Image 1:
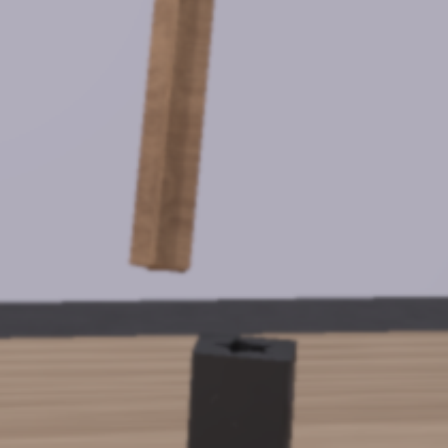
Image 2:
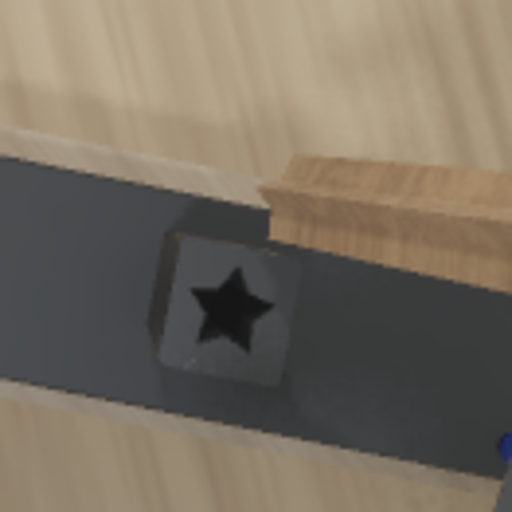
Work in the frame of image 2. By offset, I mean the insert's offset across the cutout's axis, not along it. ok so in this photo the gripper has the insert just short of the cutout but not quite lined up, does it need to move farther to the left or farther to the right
farther to the left
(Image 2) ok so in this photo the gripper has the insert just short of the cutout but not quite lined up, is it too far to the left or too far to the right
too far to the right
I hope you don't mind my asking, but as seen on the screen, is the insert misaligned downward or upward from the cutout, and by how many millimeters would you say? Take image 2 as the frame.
Upward, 14 mm
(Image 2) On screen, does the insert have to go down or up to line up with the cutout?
Down
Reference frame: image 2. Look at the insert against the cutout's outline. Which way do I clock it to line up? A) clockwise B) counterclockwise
A
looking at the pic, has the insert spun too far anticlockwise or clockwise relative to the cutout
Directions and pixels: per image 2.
anticlockwise
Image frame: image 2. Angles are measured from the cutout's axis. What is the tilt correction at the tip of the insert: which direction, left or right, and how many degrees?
Right, 18°
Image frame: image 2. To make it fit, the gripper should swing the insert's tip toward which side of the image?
Right
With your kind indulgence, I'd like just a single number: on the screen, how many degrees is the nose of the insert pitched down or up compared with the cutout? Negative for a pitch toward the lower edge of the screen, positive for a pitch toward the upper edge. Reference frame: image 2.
+4°
